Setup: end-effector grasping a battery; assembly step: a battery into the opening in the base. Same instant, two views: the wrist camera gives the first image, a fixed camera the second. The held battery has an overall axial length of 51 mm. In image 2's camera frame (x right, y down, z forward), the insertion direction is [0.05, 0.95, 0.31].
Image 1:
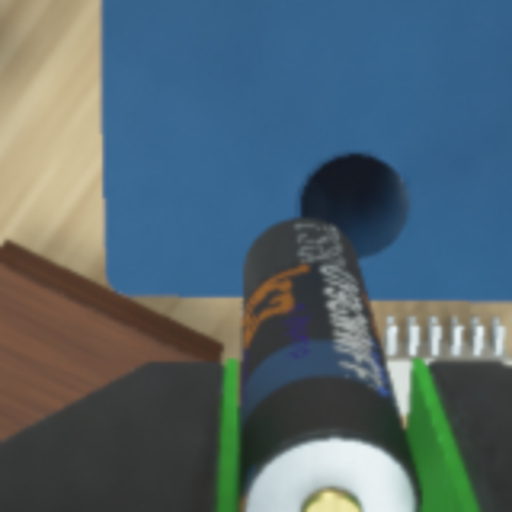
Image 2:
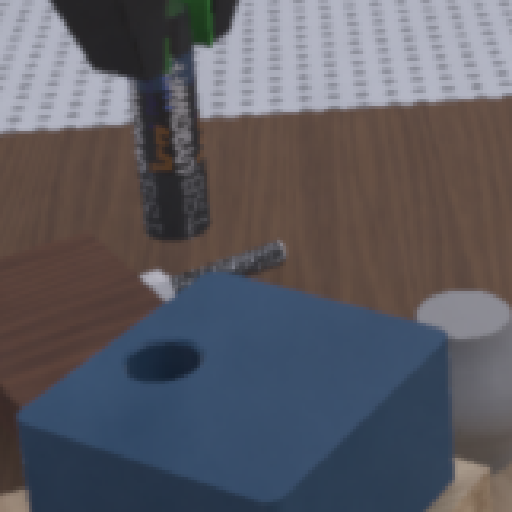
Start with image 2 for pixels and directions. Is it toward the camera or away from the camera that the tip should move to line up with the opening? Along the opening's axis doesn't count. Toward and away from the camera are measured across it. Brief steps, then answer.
Image 2: tip at (178, 227), opening at (162, 359)
Image 1: tip at (301, 271), opening at (355, 208)
Let g be the gap along the axis, d the offset away from image 2's camera, and s the offset to the right in image 2
s ≈ 6.0 mm
In image 2 it looks 27.1 mm out along the axis: 0.86 g + 0.5 d = 27.1
In image 1 it looks -8.8 mm across the axis (right is positive): -0.95 d - 0.32 s = -8.8
Solving: g = 27.3 mm, d = 7.2 mm
Final answer: Toward
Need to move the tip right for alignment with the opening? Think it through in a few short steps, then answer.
Tip at (178, 227), opening at (162, 359)
Gap along the axis ≈ 27.2 mm
Pushed straight in, it lands at (188, 339)
Its miss has a component of 27.6 px right
Scale that way ≈ 4.61 px/mm
Offset = 27.6 / 4.61 = 6.0 mm
Final answer: No
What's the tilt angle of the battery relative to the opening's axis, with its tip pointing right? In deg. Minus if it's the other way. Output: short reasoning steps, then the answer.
Tip at (178, 227)
30 mm back along its center line: (164, 98)
If it were straight, that would be at (166, 98)
The difference has a component of 1.7 px left
At about 4.77 px/mm, that's 1.7 / 4.77 = 0.4 mm
Its rear end leans asin(0.4 / 30) = 1° that way, so its tip points right
Final answer: +1
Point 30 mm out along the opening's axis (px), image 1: (379, 281)
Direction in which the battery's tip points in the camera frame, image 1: [-0.03, -0.38, 0.92]
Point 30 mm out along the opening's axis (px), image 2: (150, 234)
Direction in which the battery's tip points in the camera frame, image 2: [0.06, 0.95, 0.30]
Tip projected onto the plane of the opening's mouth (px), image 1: (293, 207)
